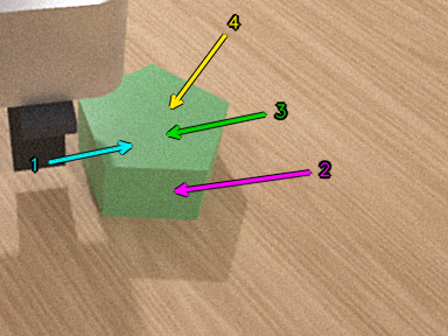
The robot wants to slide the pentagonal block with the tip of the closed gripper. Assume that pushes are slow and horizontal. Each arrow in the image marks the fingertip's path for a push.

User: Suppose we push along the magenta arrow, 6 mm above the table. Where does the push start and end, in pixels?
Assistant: From (309, 172) to (176, 191)

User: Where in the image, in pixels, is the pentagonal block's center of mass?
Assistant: (151, 143)

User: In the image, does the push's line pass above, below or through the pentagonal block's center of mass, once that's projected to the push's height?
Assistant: Below it

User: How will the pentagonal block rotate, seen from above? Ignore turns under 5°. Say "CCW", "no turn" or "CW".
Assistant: CW
